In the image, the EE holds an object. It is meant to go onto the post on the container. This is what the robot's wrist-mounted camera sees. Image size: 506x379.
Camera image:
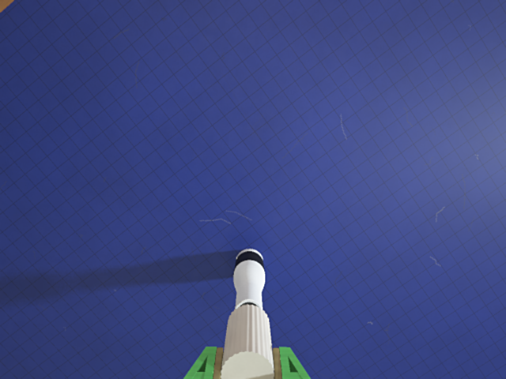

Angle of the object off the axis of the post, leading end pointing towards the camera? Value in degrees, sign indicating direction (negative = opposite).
0
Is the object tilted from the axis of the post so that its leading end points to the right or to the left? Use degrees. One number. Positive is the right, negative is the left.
0
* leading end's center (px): (248, 323)
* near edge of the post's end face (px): (248, 299)
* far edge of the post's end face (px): (248, 325)
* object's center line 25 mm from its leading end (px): (247, 374)
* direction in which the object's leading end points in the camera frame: [-0.01, -0.13, 0.99]
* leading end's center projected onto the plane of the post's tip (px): (248, 312)
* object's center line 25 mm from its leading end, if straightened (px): (247, 374)
